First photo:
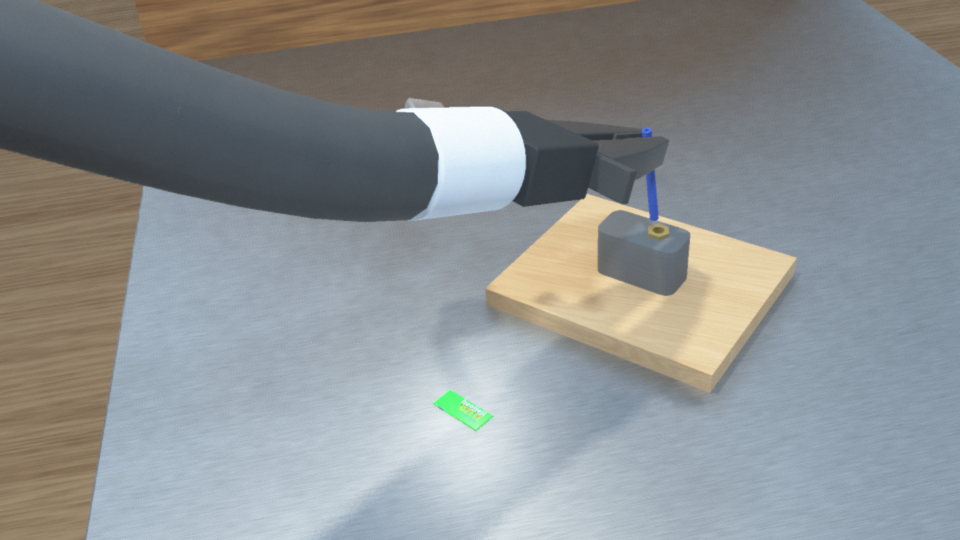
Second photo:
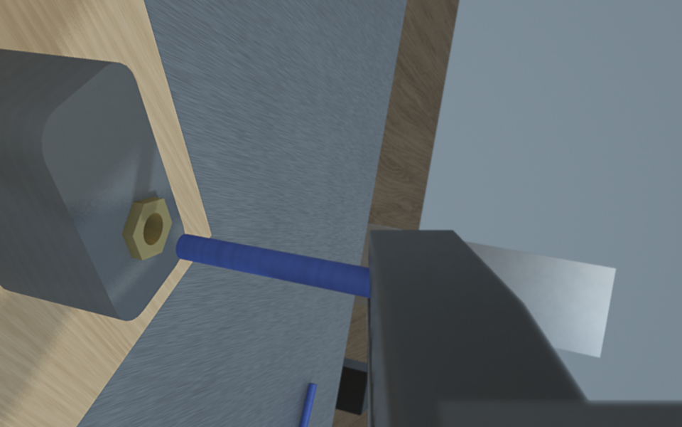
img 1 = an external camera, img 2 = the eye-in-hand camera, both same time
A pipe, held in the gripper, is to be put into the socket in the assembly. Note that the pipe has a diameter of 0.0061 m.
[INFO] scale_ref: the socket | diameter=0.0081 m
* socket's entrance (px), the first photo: x=658, y=230
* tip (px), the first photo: x=654, y=218
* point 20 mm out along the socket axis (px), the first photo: x=660, y=205
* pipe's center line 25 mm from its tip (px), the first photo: x=651, y=187
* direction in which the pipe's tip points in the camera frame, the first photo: [0.18, 0.79, 0.59]
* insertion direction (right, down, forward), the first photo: [0.06, 0.80, 0.60]
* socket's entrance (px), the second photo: x=153, y=229
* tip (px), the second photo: x=184, y=246
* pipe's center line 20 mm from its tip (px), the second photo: x=257, y=260
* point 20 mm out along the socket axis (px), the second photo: x=225, y=243
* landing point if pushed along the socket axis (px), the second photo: x=141, y=237
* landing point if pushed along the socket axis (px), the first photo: x=653, y=232

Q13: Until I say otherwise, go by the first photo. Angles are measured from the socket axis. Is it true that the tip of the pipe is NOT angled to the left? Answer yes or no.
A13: yes

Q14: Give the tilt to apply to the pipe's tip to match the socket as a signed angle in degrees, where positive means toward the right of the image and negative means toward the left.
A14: -6.6°

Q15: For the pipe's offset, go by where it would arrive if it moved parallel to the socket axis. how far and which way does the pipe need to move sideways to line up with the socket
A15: 3 mm right

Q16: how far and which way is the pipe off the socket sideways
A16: 3 mm left

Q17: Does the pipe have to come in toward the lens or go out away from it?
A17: out

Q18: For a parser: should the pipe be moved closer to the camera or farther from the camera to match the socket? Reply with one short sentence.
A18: It should be moved farther from the camera.

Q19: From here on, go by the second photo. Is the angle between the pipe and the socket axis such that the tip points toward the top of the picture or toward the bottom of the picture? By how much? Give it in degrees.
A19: 0.7° down
